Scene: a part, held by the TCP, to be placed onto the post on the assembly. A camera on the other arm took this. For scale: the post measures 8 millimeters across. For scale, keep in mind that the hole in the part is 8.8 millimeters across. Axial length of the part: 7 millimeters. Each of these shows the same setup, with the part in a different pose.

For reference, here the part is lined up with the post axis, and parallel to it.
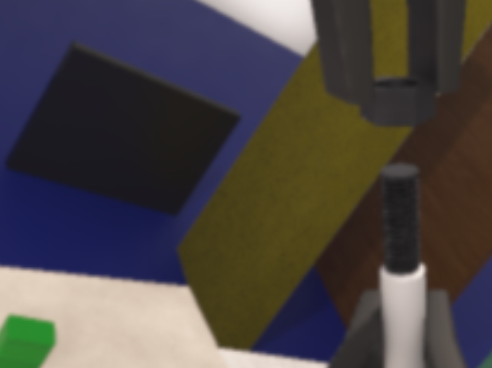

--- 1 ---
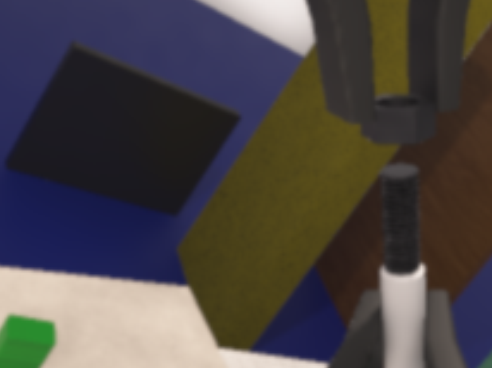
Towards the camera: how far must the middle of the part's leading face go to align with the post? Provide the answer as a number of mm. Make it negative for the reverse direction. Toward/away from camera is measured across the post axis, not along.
0.0
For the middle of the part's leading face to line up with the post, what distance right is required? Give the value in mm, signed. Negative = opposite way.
0.0

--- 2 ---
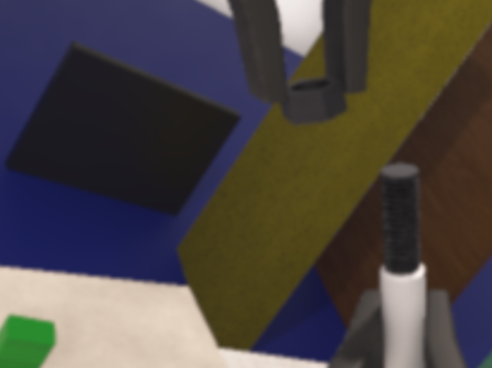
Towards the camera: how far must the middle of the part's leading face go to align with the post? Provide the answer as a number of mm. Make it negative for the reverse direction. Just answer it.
22.2
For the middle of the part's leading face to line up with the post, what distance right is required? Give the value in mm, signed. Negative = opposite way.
17.0

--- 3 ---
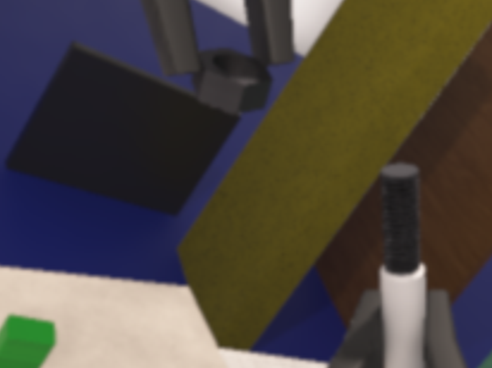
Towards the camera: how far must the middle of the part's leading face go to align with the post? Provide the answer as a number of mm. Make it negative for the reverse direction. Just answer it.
9.1
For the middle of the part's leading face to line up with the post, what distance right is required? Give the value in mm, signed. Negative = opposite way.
32.3

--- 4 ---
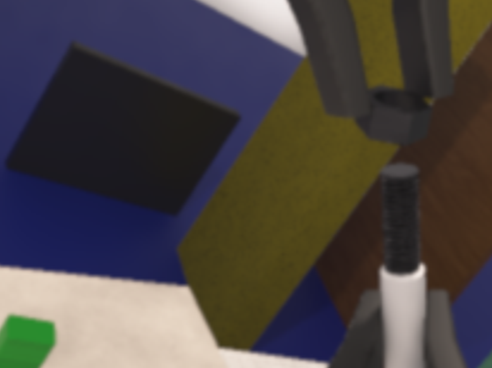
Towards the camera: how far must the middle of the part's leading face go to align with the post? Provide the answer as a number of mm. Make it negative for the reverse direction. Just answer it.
3.0
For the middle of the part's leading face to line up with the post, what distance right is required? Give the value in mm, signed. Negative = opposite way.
1.6

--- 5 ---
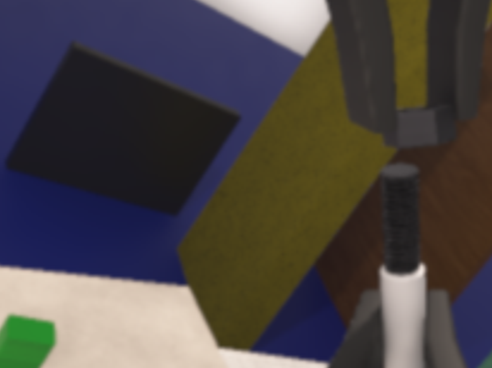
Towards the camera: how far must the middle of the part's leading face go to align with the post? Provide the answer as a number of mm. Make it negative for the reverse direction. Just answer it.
1.7
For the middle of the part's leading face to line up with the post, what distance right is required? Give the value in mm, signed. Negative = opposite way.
-4.3

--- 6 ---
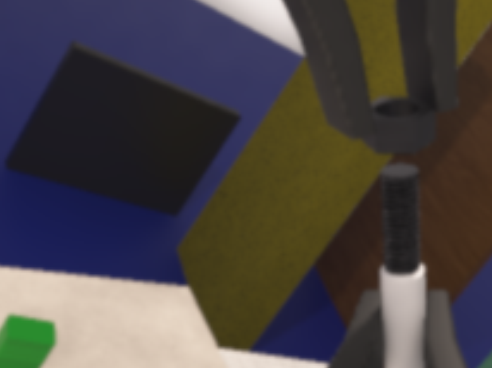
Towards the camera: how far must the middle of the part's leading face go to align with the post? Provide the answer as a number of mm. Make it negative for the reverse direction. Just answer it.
-0.1
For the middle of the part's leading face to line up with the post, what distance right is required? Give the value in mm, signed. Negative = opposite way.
0.1

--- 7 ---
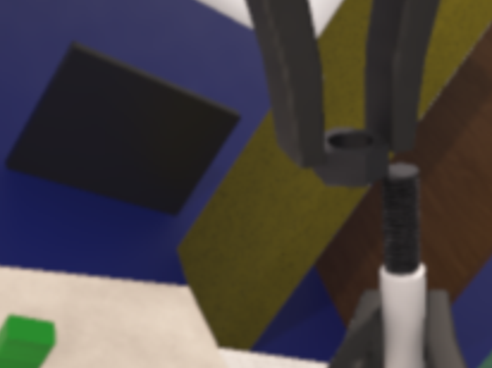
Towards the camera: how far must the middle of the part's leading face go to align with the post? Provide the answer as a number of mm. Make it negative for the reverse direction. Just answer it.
-4.2
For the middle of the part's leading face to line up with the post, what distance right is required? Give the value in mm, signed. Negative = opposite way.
9.6
